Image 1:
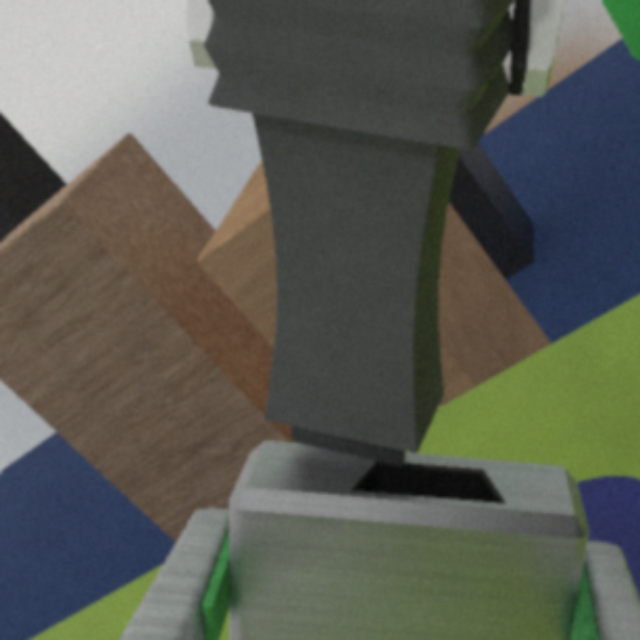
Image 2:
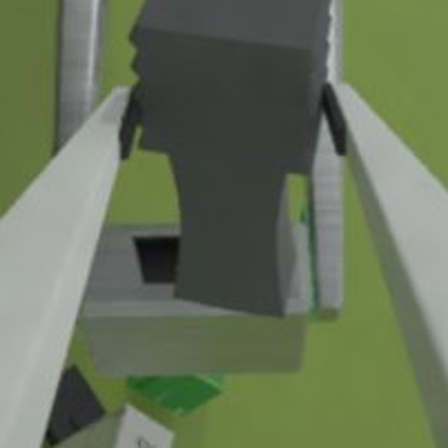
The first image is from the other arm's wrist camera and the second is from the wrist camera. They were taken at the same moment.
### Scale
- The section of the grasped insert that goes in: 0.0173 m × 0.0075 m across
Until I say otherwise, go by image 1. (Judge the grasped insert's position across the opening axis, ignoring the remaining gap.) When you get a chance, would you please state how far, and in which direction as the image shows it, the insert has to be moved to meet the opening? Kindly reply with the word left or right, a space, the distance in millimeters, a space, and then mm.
right 11.1 mm

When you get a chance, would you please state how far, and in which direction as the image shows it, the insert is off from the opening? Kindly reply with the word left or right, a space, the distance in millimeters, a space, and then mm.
left 11.1 mm

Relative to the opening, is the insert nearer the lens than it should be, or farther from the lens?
Farther

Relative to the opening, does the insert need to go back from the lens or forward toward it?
Forward toward the lens, 8.9 mm.

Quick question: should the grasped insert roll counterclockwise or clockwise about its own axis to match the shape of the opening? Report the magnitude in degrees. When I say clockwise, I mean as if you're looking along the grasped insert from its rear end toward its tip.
13° counterclockwise

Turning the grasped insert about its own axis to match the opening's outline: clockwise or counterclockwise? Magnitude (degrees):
13° counterclockwise

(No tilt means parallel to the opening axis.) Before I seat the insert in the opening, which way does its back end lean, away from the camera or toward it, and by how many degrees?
Toward the camera, by 14 degrees.

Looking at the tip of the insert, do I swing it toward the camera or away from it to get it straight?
Toward
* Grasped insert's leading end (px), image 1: (355, 440)
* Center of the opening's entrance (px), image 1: (429, 480)
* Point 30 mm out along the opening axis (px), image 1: (449, 270)
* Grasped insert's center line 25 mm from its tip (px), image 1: (359, 291)
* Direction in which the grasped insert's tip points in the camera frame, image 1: [-0.06, 0.75, 0.65]
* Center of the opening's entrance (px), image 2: (181, 259)
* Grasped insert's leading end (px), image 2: (235, 295)
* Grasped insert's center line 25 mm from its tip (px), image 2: (235, 214)
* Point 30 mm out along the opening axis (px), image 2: (174, 193)
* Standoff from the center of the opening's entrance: 1.3 mm
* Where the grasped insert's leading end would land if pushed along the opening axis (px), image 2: (235, 298)
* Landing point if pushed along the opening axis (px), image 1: (354, 448)

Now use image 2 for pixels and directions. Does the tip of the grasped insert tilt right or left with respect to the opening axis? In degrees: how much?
1° left
